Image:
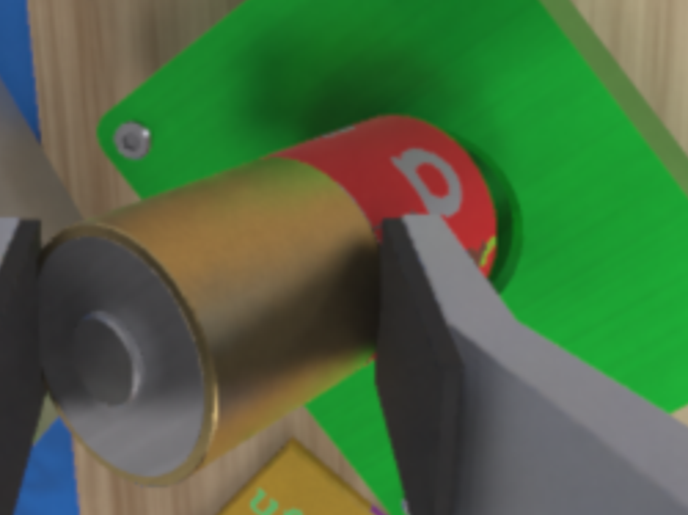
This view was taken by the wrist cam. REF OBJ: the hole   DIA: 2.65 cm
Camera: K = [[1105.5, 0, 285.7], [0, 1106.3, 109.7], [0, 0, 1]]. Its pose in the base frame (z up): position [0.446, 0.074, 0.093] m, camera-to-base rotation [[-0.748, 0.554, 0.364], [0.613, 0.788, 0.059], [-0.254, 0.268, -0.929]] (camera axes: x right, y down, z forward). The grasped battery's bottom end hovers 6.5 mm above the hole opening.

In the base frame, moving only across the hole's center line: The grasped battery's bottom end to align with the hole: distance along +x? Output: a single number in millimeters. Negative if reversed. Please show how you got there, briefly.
Move right ≈ 1.3 mm, along [-0.52, 0.85, 0.00]
Move farther from the camera ≈ 4.2 mm, along [0.85, 0.52, 0.00]
x: 1.3 × -0.52 + 4.2 × 0.85 = 2.9 mm
=> +2.9
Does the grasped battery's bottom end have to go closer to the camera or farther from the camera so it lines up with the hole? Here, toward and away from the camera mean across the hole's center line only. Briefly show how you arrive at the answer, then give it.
Tip at x=406, y=214, hole at x=412, y=228
Gap along the axis ≈ 6.5 mm
Pushed straight in, it lands at x=414, y=197
Its miss has a component of 28.7 px closer to the camera
Scale that way ≈ 6.93 px/mm
Offset = 28.7 / 6.93 = 4.1 mm
=> farther
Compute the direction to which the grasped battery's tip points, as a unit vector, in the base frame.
[-0.31, 0.28, -0.91]
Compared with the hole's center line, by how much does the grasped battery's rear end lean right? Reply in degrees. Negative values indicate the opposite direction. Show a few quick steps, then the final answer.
Tip at x=406, y=214
50 mm back along its center line: x=112, y=357
If it were straight, that would be at x=317, y=423
The difference has a component of 221.3 px left
At about 11.11 px/mm, that's 221.3 / 11.11 = 19.9 mm
Its rear end leans asin(19.9 / 50) = 23° that way, so its tip points right
=> -23
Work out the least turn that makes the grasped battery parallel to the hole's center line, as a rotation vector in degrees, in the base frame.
[-16, -18, 0]
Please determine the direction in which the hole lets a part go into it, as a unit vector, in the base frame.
[0.00, 0.00, -1.00]
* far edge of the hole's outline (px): x=378, y=309
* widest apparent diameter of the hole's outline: 199 px
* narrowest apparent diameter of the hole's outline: 180 px
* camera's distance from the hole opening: 15.0 cm
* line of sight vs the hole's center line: 23 deg
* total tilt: 25 deg
